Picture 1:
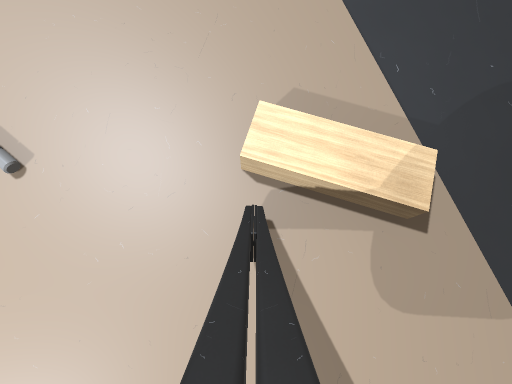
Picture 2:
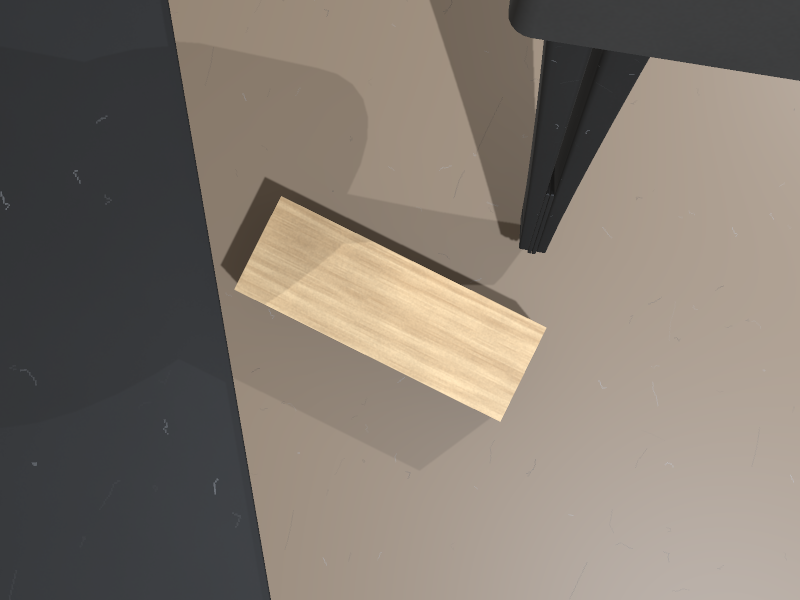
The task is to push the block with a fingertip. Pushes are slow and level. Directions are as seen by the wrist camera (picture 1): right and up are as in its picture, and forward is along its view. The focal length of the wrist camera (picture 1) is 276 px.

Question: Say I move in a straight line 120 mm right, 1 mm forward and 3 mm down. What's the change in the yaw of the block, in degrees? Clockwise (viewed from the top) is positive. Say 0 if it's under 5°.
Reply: 0

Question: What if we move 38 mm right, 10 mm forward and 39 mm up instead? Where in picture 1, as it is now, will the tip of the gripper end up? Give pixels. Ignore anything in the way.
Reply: (318, 149)

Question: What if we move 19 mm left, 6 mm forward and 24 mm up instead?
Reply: (221, 174)
